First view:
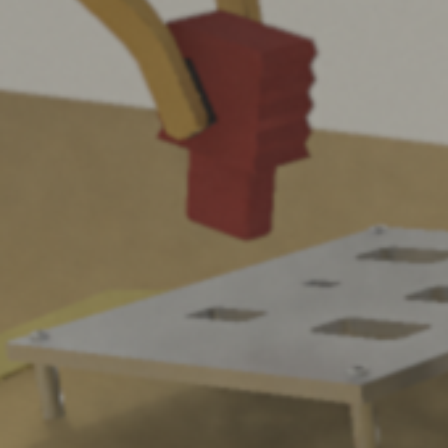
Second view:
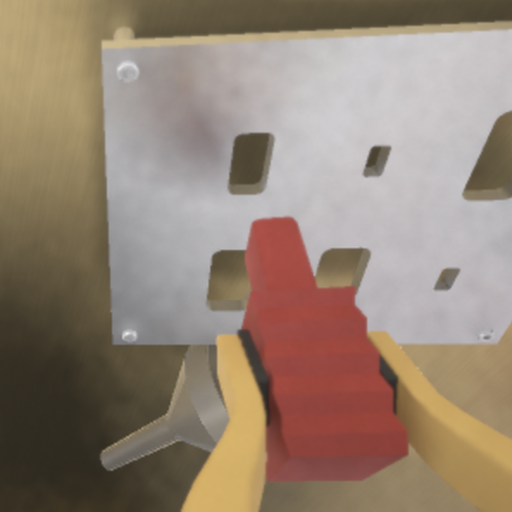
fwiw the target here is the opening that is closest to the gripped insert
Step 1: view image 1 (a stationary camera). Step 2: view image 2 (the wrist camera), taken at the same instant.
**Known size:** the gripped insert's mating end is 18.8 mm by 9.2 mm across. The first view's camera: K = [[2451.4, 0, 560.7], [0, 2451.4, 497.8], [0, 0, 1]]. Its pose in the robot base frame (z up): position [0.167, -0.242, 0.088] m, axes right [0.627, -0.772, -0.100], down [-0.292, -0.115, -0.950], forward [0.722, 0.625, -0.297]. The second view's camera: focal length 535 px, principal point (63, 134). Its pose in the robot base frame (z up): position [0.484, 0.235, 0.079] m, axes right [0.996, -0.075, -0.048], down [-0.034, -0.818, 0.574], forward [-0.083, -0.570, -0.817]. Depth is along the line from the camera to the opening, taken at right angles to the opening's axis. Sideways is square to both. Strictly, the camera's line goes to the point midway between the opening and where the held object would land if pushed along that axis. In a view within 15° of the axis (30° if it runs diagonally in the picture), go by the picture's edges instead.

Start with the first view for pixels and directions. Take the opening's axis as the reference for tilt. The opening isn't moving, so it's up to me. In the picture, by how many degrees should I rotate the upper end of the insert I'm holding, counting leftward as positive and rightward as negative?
11°
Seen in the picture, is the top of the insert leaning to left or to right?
right
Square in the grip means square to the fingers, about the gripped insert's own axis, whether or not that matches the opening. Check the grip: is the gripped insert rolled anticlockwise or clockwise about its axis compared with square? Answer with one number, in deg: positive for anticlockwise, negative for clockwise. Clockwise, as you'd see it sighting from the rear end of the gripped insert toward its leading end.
2
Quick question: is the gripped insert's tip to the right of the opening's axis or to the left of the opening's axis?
right
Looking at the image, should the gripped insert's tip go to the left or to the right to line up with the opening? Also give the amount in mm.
left, 3.0 mm
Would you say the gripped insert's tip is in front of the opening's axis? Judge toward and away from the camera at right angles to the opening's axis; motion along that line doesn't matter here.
yes
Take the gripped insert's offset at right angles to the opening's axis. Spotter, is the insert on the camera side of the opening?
Yes
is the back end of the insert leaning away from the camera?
no
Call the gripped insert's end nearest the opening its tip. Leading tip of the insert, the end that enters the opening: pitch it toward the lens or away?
Toward the lens
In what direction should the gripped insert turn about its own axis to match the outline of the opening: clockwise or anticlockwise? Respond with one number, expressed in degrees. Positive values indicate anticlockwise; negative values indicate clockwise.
-4
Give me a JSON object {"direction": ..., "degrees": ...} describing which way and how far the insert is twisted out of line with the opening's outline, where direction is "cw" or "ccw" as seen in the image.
{"direction": "ccw", "degrees": 4}
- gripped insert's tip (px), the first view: (228, 225)
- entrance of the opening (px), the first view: (227, 314)
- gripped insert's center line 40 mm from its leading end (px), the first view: (239, 44)
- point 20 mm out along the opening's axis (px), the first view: (214, 224)
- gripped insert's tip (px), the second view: (268, 238)
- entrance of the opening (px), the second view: (250, 165)
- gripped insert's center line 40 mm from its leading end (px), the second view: (324, 449)
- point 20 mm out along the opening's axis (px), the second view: (272, 223)
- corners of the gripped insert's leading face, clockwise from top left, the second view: (252, 219), (296, 215), (283, 256), (244, 258)
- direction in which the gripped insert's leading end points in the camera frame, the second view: [0.01, -0.77, 0.64]
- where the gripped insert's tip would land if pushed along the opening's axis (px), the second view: (247, 179)
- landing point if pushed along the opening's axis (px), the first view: (241, 316)
